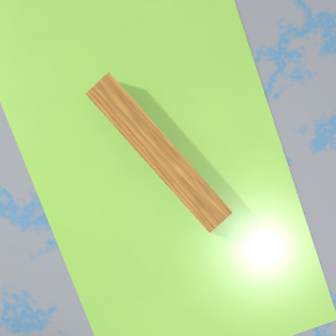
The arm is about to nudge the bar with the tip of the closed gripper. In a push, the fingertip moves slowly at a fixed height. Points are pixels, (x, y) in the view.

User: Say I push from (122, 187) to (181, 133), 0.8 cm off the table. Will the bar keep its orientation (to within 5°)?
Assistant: No
